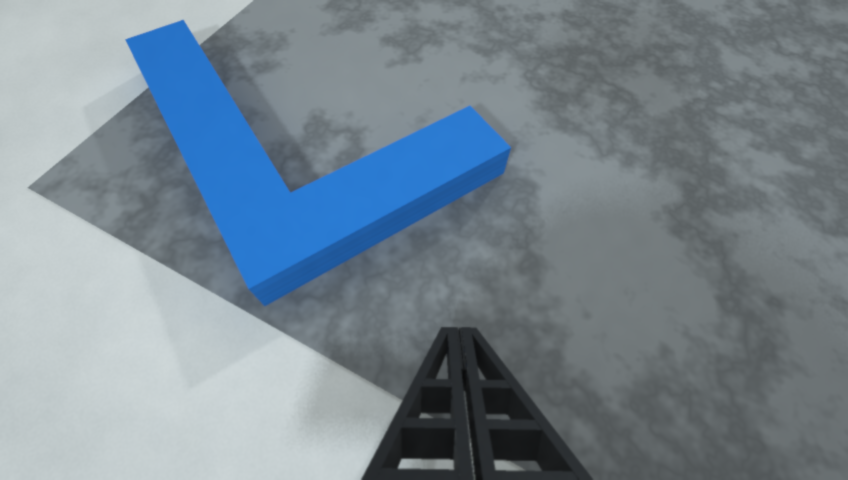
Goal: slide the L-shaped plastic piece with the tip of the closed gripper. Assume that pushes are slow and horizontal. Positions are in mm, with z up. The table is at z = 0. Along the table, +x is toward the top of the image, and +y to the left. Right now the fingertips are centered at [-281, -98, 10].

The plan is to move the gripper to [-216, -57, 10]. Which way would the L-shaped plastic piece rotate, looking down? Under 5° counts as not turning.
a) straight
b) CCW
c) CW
b

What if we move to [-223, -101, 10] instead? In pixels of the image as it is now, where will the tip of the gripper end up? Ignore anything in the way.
[460, 166]

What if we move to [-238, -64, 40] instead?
[326, 137]
